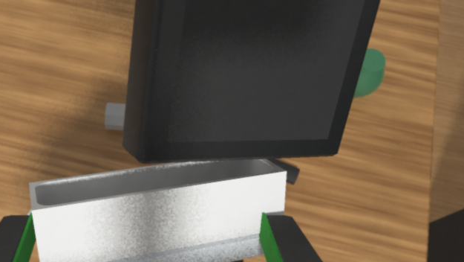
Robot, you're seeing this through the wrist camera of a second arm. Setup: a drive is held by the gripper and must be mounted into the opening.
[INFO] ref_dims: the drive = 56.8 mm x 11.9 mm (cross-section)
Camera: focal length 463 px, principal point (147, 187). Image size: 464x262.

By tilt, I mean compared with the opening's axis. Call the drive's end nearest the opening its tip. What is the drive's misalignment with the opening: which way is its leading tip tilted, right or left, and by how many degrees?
Left, 9 degrees
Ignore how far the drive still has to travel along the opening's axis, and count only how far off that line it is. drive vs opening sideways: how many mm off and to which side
19.7 mm, right
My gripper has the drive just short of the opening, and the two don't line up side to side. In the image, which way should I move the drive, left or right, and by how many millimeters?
Left, 19.7 mm
